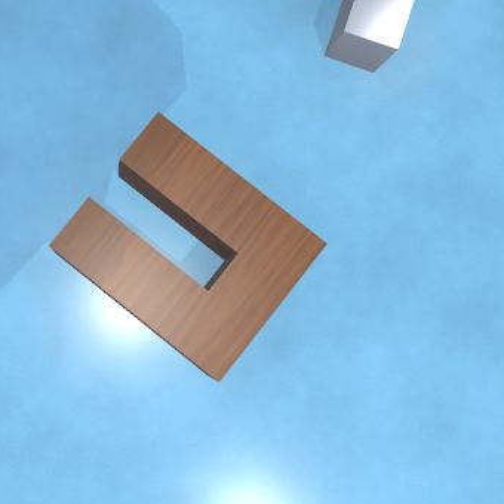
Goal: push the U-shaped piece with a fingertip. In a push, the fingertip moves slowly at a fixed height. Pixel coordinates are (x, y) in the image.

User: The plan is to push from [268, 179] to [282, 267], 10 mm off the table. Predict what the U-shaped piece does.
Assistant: It slides, and turns clockwise by about 20° (seen from above).
